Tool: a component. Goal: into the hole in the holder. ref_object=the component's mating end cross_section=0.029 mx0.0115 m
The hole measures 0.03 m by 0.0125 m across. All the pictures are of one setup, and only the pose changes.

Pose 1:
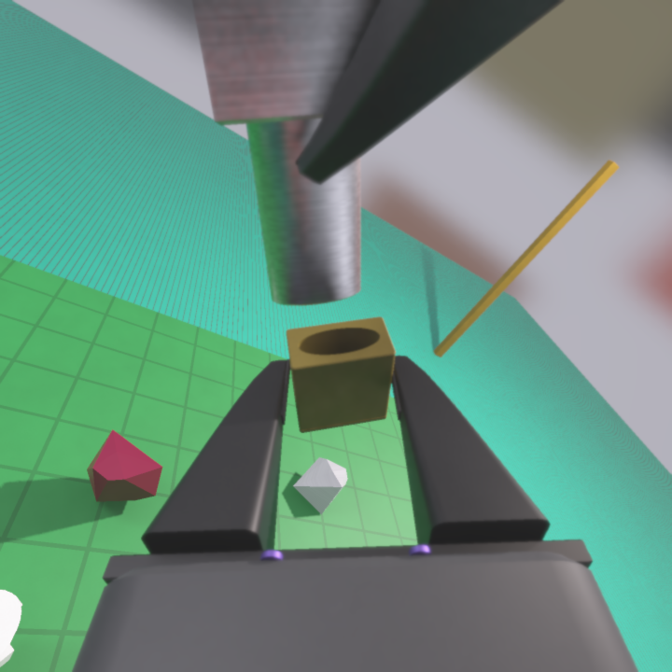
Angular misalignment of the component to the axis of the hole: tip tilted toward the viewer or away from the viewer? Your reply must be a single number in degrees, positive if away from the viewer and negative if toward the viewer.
-10
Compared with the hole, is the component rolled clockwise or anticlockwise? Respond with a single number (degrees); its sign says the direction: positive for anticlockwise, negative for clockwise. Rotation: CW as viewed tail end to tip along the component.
0
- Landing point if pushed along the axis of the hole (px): (319, 342)

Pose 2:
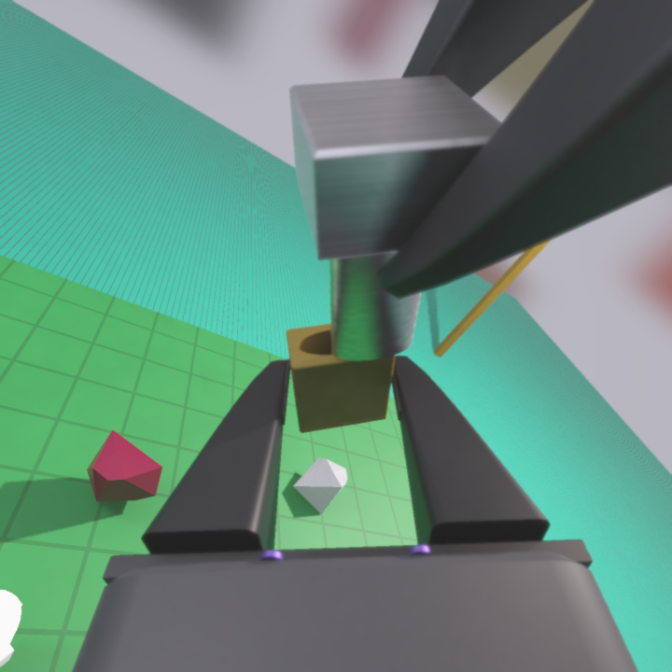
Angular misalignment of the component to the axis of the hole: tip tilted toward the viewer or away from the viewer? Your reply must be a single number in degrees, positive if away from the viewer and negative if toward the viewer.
0
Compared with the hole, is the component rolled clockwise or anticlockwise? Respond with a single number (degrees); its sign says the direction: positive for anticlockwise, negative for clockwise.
0
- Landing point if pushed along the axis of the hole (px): (371, 349)
